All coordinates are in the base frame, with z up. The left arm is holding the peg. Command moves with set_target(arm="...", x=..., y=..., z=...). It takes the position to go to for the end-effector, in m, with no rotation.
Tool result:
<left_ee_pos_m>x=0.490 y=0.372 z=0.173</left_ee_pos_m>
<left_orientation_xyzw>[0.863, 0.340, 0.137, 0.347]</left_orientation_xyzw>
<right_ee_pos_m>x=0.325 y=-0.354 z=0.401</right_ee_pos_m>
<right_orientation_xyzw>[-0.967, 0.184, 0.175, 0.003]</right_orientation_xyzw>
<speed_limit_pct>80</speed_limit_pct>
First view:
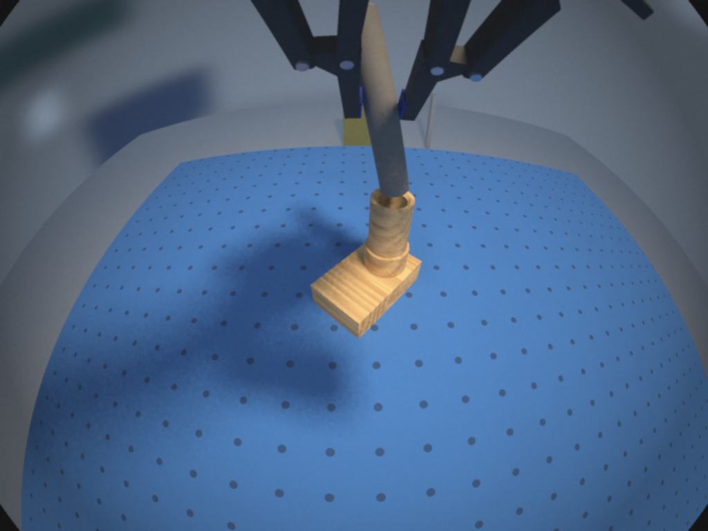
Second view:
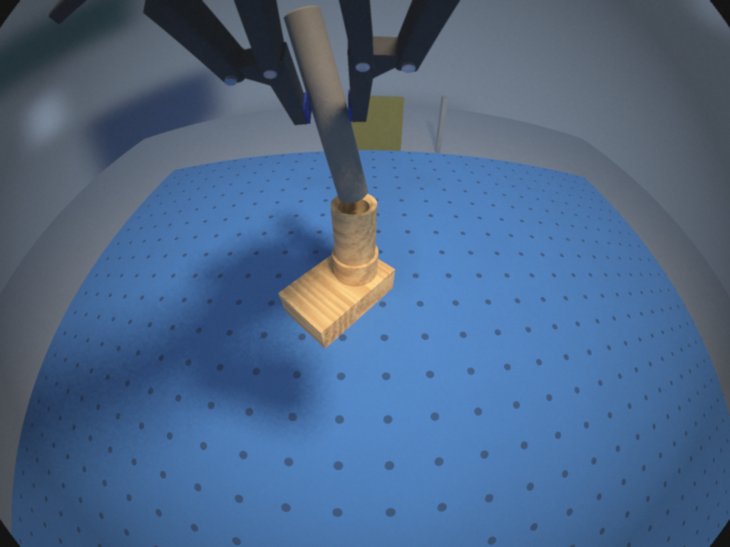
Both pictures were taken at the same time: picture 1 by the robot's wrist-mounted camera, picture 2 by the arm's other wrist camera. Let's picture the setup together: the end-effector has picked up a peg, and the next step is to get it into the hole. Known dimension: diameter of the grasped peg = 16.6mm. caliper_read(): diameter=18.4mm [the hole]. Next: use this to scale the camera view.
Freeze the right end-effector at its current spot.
set_target(arm="right", x=0.325, y=-0.354, z=0.401)
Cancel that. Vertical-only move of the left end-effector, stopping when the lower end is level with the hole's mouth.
set_target(arm="left", x=0.490, y=0.372, z=0.166)
